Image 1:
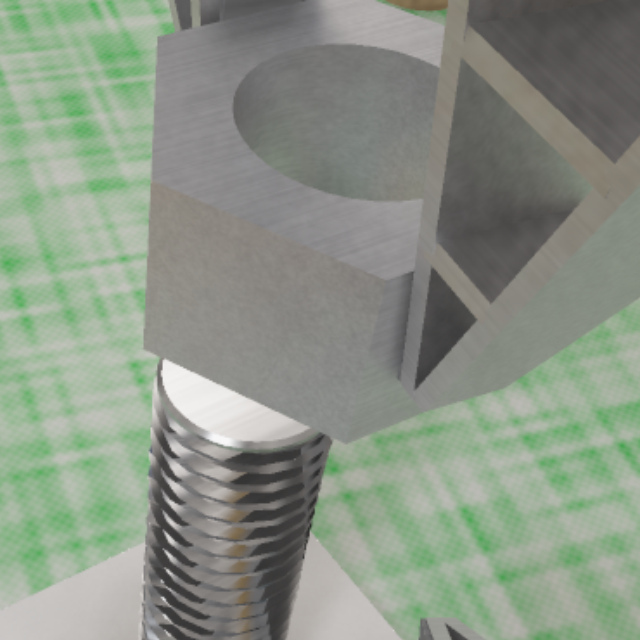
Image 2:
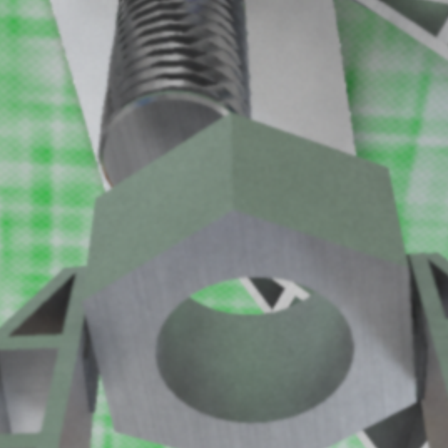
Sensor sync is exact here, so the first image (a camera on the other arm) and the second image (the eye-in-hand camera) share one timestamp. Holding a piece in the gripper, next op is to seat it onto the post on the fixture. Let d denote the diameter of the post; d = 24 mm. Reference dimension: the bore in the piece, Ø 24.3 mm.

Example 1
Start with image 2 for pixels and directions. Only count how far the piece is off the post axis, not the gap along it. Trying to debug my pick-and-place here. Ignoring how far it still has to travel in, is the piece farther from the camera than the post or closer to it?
Closer
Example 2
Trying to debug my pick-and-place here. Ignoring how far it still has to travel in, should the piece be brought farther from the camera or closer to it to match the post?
Farther
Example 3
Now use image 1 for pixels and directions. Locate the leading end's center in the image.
[330, 285]
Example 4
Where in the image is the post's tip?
[249, 375]
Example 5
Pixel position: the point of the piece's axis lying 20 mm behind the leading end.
[363, 121]
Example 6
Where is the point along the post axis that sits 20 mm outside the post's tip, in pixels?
[268, 249]
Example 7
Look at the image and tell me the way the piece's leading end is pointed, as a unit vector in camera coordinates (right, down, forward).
[-0.08, 0.62, 0.78]
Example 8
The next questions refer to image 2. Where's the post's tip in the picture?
[175, 159]
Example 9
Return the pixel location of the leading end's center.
[250, 247]
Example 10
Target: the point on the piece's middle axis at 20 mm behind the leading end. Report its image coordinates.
[254, 351]
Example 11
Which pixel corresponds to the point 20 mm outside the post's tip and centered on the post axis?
[172, 243]
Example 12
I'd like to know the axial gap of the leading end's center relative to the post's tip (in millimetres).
23 mm
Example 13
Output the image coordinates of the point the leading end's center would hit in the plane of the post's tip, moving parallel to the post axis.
[246, 149]
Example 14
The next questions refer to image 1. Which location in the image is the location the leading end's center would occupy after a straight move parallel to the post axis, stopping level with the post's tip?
[300, 433]
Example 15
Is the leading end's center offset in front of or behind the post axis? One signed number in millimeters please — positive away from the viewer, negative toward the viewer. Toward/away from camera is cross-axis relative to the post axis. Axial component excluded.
-8
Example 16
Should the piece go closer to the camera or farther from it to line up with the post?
Farther
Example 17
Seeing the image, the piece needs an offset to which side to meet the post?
The left
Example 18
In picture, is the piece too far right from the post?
Yes
